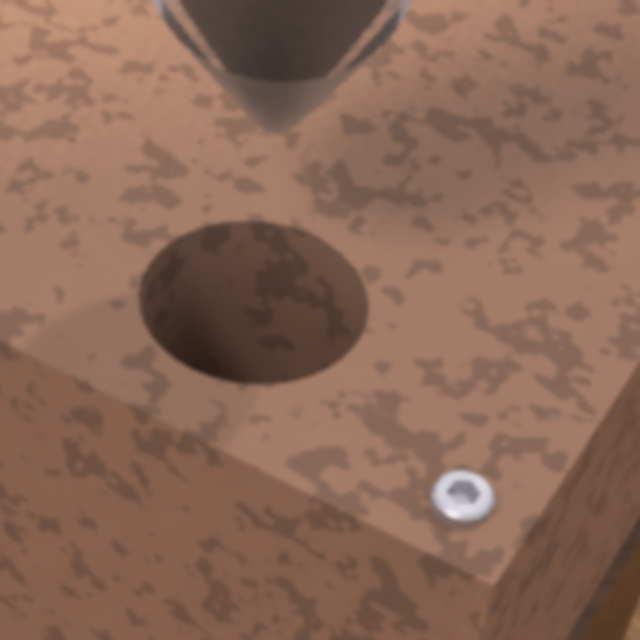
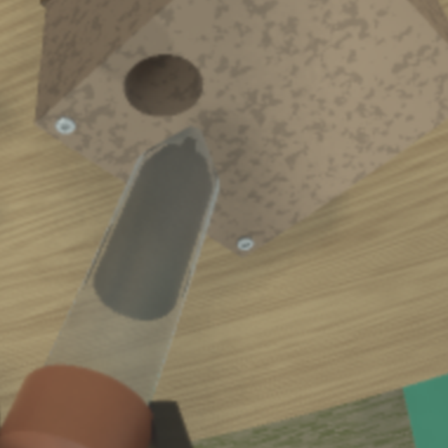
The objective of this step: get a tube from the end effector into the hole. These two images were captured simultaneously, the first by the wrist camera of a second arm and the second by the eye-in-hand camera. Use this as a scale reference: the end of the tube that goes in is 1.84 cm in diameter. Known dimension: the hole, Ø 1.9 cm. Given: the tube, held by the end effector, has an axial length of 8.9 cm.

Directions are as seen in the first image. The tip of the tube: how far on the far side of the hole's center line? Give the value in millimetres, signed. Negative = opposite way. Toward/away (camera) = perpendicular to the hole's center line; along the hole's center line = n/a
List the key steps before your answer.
The first image: tip at (276, 107), hole at (254, 299)
The second image: tip at (192, 134), hole at (163, 86)
Let g be the gap along the axis, d the offset away from the first image's camera, and s the offset to the right in the first image
s ≈ 0.5 mm
In the first image it looks 14.9 mm out along the axis: 0.71 g + 0.7 d = 14.9
In the second image it looks 5.6 mm across the axis (right is positive): 0.94 d - 0.35 s = 5.6
Solving: g = 14.9 mm, d = 6.1 mm
So: 6.1

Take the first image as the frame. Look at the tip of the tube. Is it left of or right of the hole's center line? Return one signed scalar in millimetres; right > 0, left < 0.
0.5

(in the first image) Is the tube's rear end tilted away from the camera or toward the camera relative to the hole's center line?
toward

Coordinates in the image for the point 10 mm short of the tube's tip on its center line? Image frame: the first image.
(279, 27)

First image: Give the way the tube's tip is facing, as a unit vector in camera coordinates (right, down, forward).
[-0.02, 0.33, 0.95]

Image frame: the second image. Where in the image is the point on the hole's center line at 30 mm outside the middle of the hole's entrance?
(170, 176)

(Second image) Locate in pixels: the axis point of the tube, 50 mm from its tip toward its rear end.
(133, 293)

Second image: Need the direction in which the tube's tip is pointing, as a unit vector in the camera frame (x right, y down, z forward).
[0.34, -0.55, 0.76]

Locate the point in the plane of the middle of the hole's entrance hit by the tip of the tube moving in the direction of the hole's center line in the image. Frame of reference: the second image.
(187, 93)

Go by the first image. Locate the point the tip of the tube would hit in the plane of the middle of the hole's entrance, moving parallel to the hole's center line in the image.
(264, 247)

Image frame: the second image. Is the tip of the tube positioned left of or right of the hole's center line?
right

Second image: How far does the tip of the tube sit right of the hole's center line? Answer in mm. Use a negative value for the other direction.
5.6
